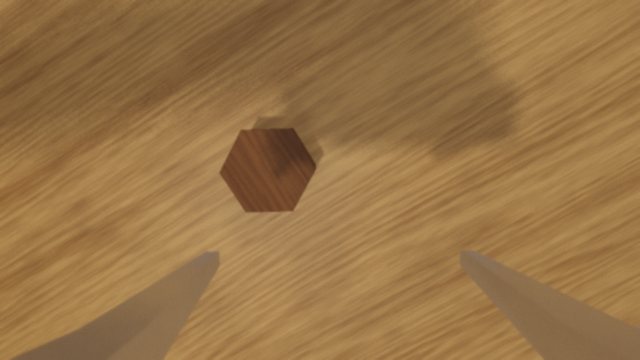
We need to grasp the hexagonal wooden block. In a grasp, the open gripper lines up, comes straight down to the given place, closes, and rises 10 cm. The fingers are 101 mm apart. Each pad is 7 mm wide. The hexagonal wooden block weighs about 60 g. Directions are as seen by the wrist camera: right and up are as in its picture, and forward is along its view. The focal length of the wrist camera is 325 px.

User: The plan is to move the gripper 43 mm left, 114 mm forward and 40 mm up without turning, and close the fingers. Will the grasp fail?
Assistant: No.

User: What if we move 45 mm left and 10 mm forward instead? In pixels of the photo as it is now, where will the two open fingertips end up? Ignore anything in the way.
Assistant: (125, 252) and (350, 251)

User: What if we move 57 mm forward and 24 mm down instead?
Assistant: (249, 275) and (419, 274)
